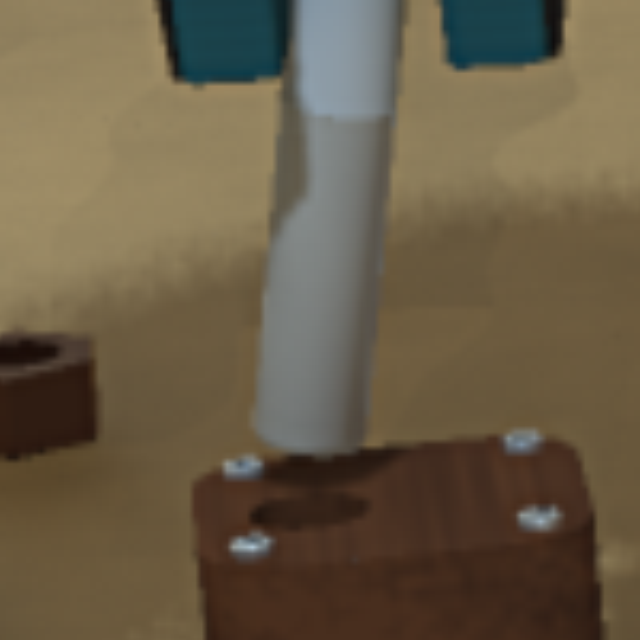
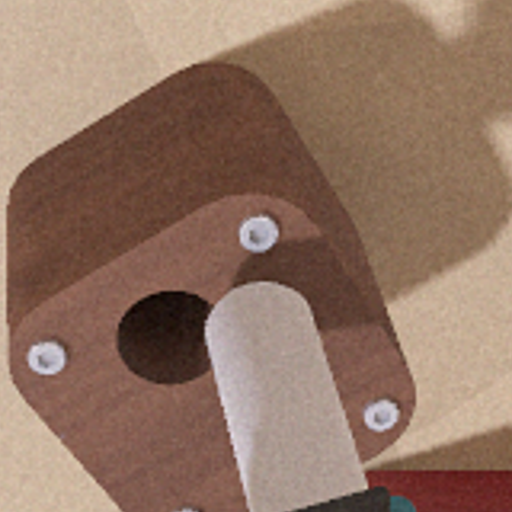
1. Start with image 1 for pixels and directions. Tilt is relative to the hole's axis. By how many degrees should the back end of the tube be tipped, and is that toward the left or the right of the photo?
10.2°, toward the left.
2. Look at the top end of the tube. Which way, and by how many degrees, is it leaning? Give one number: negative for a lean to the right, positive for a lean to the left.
-10.2°
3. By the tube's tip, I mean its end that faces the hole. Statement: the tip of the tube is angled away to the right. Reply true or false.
false
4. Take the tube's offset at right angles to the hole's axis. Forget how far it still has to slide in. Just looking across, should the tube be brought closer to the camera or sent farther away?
closer
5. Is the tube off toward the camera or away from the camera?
away from the camera
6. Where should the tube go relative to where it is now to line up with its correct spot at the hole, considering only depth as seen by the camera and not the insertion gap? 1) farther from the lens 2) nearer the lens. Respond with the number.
2
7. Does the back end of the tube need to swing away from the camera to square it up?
Yes
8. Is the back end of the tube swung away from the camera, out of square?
No
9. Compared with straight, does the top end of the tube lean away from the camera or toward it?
toward
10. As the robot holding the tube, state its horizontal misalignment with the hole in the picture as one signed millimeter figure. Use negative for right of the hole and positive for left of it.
-1 mm
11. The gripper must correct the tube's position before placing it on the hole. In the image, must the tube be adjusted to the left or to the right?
To the left
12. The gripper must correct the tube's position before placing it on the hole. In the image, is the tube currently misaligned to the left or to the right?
To the right
